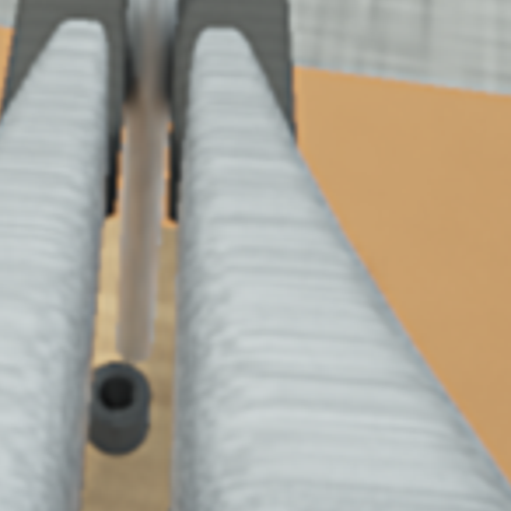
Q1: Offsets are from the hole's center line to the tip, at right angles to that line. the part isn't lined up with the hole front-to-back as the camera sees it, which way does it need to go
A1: forward, toward the camera
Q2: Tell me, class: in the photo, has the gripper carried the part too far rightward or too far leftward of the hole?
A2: It has carried it too far rightward.
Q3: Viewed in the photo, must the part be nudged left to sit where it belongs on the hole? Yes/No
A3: Yes
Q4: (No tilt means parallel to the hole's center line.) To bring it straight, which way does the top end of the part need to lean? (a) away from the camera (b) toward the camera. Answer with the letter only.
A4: b
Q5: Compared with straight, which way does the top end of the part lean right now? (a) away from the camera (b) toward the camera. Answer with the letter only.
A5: a
